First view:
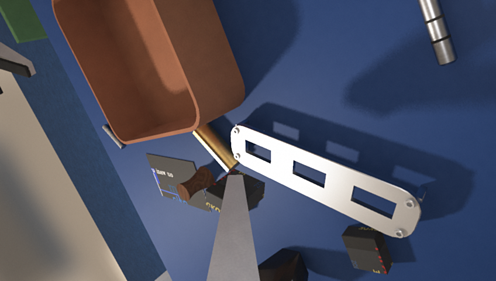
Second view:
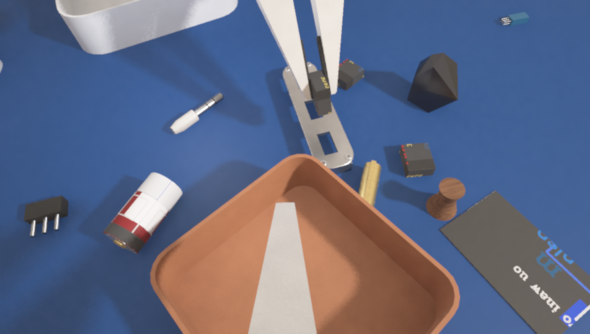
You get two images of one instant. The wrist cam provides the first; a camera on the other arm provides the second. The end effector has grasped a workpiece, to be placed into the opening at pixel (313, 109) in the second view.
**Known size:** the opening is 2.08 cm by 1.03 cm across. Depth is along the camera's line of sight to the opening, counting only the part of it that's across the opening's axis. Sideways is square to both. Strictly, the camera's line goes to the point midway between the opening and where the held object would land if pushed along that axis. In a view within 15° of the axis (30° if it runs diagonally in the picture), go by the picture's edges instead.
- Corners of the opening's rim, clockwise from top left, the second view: [303, 101], [316, 98], [323, 117], [311, 120]
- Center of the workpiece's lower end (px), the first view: [249, 182]

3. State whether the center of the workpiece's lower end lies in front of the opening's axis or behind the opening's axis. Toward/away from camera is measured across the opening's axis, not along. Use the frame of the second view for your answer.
In front
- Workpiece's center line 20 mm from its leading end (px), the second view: [319, 84]
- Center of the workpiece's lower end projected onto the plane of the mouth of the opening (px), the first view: [277, 160]

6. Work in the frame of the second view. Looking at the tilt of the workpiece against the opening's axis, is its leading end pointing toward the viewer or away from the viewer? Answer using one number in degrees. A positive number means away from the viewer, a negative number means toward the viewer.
-3
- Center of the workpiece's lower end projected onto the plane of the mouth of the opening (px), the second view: [321, 128]
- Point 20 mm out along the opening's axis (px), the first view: [288, 192]
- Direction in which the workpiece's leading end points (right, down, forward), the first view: [0.58, -0.38, 0.72]
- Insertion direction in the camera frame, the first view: [0.64, -0.42, 0.64]
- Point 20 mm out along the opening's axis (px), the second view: [313, 91]
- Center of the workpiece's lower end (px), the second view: [321, 105]
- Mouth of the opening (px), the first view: [308, 173]
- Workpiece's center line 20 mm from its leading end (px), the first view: [225, 201]

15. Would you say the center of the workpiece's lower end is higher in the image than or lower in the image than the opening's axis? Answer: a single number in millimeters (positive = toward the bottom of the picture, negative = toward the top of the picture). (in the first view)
-17.4

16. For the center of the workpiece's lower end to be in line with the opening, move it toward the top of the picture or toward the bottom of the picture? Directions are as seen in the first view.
Down
